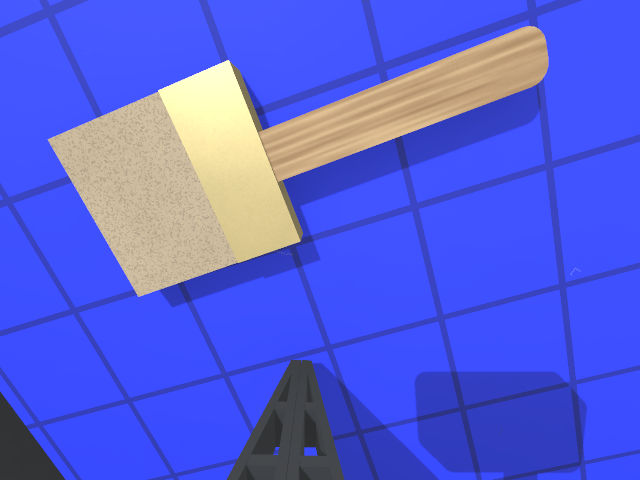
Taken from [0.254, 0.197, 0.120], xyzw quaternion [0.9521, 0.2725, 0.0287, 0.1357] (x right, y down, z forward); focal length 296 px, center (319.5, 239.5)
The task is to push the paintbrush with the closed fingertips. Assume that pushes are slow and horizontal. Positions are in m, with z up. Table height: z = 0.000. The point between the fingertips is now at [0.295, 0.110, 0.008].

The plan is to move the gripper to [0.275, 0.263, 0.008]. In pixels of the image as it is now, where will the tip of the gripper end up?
[491, 7]

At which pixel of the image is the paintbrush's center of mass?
[250, 165]

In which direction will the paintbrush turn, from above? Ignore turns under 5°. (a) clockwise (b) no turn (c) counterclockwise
c
